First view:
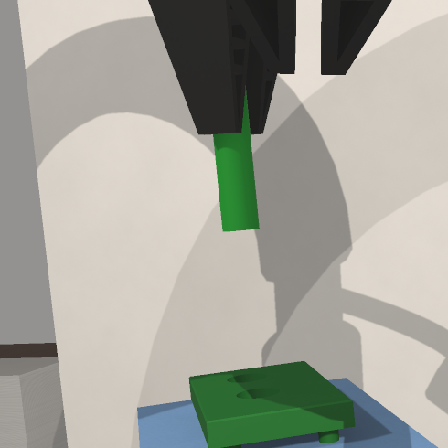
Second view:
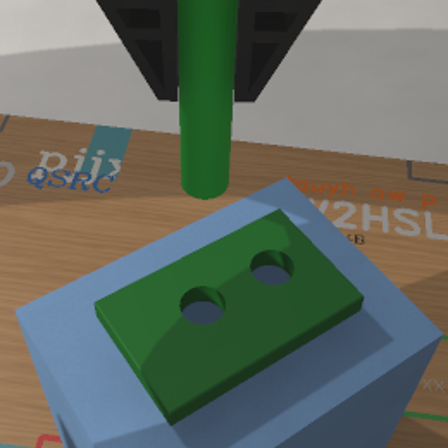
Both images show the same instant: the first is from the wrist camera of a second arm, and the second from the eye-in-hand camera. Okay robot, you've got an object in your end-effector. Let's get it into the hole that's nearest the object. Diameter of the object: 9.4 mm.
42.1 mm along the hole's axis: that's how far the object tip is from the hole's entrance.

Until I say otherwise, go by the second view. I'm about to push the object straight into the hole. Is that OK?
Yes. It's lined up and straight, so push it straight in.
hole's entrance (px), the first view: (258, 393)
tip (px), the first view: (241, 230)
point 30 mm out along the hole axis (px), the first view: (246, 277)
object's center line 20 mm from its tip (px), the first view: (233, 151)
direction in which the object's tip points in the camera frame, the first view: [0.09, 0.99, 0.06]
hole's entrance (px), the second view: (202, 305)
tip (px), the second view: (204, 181)
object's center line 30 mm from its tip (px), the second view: (207, 52)
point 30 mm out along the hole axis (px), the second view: (203, 223)
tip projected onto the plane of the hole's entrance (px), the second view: (203, 303)
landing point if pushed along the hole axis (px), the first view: (257, 393)
